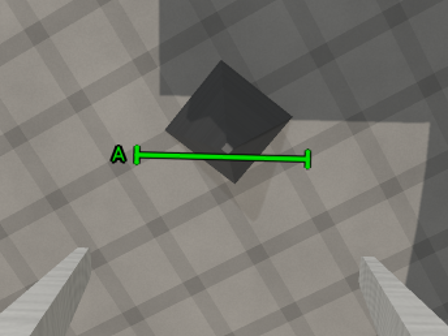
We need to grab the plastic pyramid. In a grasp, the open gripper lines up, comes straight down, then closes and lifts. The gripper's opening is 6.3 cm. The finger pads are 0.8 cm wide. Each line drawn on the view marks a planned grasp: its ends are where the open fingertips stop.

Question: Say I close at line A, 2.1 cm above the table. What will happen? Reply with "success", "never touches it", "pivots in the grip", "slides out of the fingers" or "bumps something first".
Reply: slides out of the fingers
